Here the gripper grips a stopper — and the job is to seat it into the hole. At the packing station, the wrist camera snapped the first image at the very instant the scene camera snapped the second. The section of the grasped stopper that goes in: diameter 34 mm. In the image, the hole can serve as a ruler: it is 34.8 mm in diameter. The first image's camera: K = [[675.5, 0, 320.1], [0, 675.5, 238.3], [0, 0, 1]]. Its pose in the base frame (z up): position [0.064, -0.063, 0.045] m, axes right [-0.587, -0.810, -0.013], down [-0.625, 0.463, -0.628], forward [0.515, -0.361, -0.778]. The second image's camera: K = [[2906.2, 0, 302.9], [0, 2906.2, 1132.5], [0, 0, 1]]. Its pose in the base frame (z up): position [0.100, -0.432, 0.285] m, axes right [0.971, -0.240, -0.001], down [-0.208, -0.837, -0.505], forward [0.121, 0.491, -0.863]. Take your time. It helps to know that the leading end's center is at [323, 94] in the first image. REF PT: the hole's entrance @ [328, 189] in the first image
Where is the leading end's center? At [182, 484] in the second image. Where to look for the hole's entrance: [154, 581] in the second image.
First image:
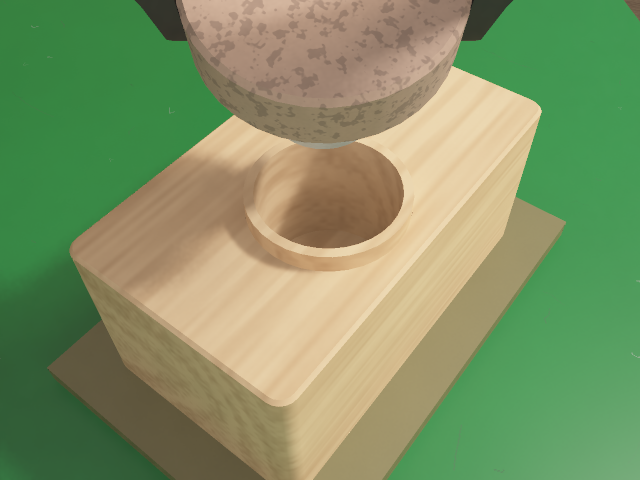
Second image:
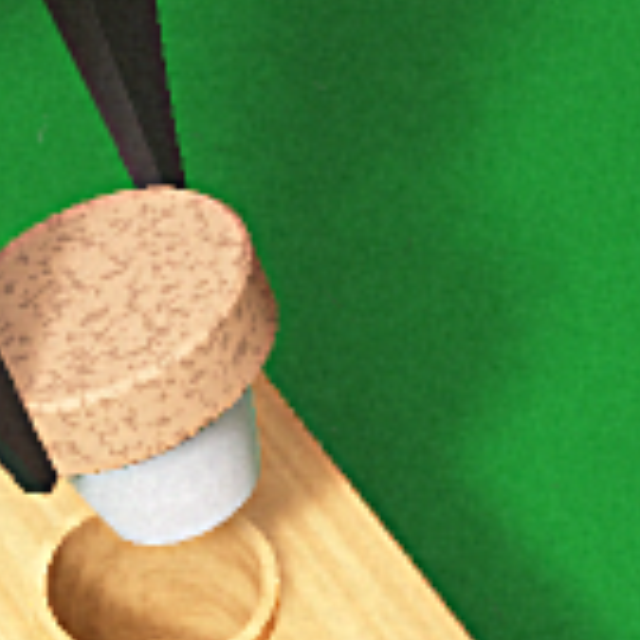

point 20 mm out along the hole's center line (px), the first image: [328, 123]
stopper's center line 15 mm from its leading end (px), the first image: [323, 52]
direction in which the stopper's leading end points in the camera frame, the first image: [0.00, 0.32, 0.95]
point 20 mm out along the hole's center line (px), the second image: [148, 493]
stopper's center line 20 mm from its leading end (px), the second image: [134, 383]
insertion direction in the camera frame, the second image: [0.00, 0.51, 0.86]
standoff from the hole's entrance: 23 mm
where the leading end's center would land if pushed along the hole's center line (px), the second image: [188, 586]
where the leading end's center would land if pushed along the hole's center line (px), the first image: [324, 172]

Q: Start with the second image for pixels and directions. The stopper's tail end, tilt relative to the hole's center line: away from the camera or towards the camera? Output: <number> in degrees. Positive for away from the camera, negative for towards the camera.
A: 8

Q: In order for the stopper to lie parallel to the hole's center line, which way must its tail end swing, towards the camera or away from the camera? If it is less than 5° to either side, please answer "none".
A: towards

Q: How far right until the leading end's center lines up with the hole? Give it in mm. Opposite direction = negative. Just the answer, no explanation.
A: -5

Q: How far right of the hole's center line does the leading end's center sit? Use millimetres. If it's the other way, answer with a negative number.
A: 5

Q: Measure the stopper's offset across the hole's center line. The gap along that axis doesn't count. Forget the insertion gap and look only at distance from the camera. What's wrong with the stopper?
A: Too close to the camera.

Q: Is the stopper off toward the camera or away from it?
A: toward

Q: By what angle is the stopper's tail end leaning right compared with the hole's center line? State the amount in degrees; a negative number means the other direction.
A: -18

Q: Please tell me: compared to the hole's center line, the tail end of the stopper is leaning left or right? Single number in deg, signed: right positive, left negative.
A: -18
